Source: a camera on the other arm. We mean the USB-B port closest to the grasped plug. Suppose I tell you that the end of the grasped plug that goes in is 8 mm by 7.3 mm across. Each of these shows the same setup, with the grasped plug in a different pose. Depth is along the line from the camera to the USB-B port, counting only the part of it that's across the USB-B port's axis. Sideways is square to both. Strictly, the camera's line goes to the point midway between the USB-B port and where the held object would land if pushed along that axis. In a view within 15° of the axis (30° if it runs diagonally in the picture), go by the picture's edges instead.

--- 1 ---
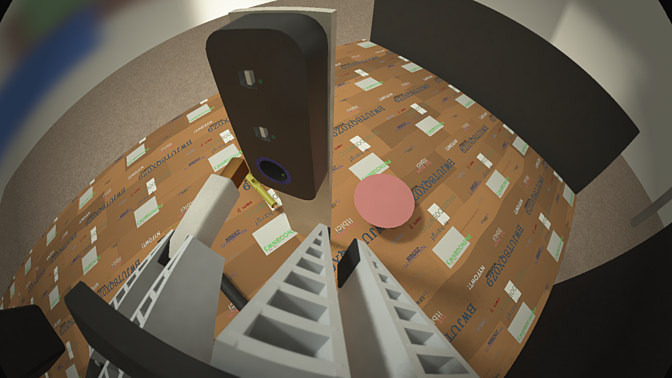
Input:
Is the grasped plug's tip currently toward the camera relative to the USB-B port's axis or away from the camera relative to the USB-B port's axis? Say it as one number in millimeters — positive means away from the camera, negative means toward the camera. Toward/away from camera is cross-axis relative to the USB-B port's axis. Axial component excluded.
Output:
1.2
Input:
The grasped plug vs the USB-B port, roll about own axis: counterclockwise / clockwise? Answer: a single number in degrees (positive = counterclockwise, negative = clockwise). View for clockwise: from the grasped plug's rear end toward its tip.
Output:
3
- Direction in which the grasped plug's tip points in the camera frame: [0.31, -0.79, 0.53]
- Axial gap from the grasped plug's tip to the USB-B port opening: 18.0 mm

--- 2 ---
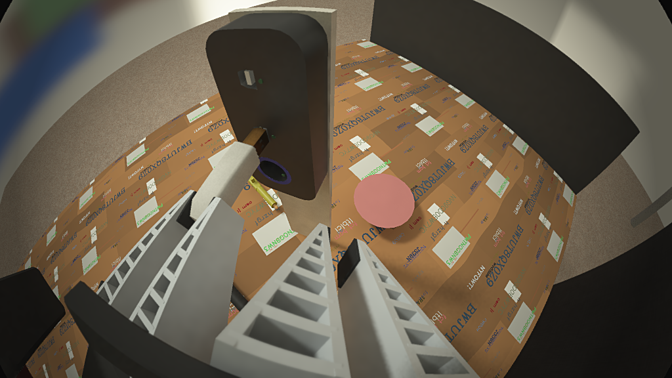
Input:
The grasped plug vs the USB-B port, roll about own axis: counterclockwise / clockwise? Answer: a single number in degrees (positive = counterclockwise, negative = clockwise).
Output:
0
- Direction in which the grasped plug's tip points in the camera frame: [0.35, -0.80, 0.49]
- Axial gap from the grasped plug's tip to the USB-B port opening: 0.2 mm

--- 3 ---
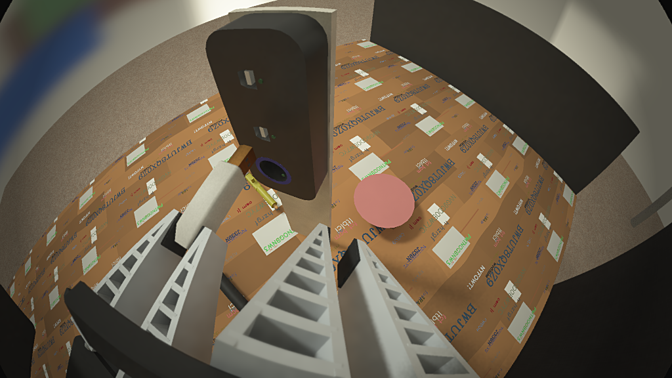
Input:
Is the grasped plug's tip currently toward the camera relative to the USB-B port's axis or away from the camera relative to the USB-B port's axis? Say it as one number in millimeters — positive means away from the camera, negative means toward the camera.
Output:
0.0
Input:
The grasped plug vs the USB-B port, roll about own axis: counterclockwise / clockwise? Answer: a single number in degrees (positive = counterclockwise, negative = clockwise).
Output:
0
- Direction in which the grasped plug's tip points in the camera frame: [0.35, -0.80, 0.49]
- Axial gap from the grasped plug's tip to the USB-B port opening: 11.5 mm

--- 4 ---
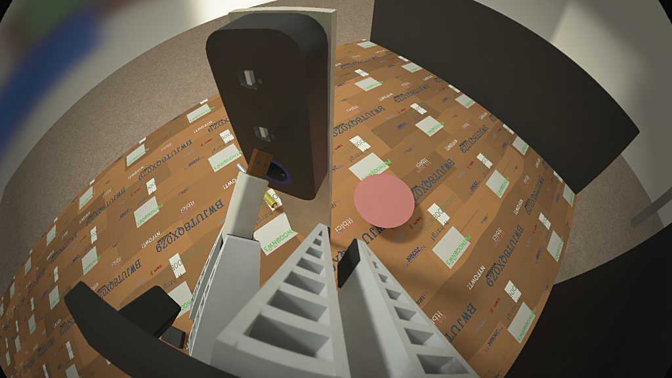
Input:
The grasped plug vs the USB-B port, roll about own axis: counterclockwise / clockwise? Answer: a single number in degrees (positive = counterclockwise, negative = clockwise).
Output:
36
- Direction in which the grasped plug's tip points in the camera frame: [0.33, -0.94, -0.04]
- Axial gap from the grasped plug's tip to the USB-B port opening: 7.6 mm

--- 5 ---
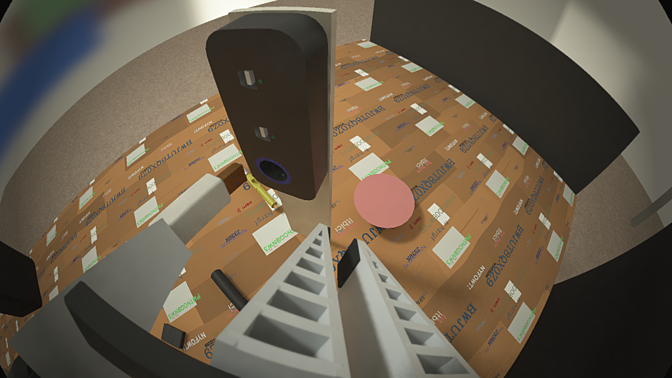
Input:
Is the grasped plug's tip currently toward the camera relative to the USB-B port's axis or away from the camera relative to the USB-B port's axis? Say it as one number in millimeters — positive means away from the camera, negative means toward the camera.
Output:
0.3
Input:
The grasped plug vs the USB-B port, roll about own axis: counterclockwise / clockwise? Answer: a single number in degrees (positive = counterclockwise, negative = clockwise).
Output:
11
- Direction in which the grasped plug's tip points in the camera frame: [0.48, -0.61, 0.63]
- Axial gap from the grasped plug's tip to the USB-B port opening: 21.3 mm

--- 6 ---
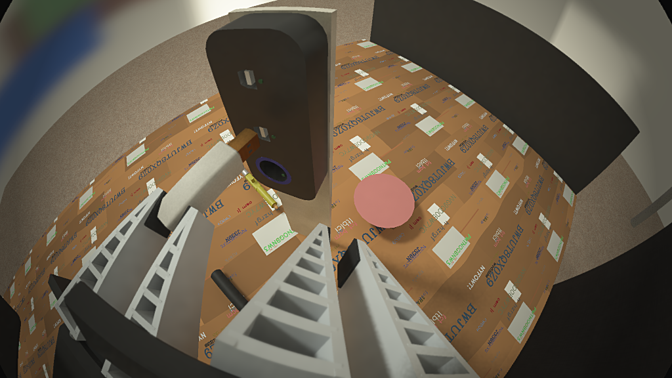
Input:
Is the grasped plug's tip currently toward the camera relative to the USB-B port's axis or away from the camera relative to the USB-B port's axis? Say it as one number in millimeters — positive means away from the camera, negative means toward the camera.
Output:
-9.4
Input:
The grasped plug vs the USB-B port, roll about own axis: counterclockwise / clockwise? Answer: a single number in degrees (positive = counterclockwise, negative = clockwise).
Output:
-6
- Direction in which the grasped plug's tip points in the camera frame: [0.53, -0.71, 0.45]
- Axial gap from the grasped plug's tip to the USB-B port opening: 9.5 mm
